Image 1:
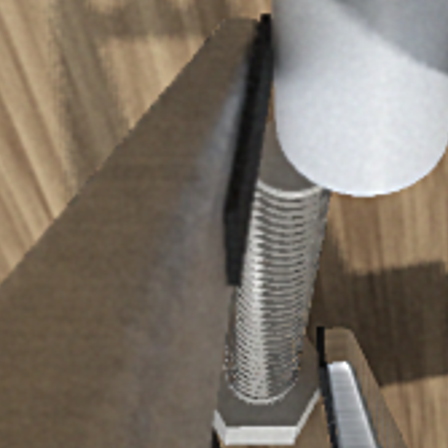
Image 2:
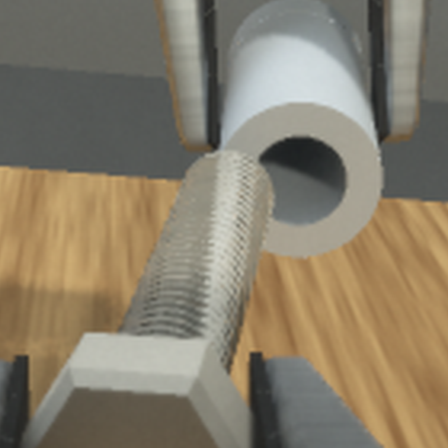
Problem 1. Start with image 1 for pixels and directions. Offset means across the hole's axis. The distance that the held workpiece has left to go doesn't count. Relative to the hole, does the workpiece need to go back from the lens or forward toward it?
Back from the lens, 1 mm.
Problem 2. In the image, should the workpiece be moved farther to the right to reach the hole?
Yes
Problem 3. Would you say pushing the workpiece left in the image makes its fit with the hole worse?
Yes
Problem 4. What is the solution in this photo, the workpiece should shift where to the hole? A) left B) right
B
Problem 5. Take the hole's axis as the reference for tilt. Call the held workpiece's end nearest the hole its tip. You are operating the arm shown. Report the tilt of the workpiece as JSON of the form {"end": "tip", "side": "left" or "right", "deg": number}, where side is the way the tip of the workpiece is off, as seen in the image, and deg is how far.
{"end": "tip", "side": "right", "deg": 5}
